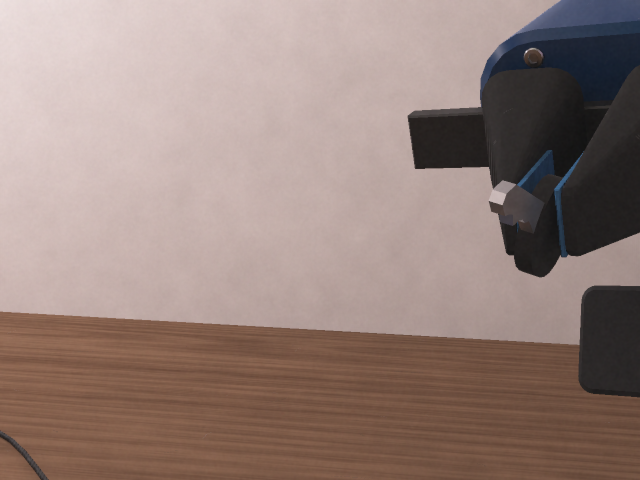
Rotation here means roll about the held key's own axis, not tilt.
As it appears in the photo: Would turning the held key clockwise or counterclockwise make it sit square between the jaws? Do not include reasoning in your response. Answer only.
Counterclockwise
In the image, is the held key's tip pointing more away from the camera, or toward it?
Toward
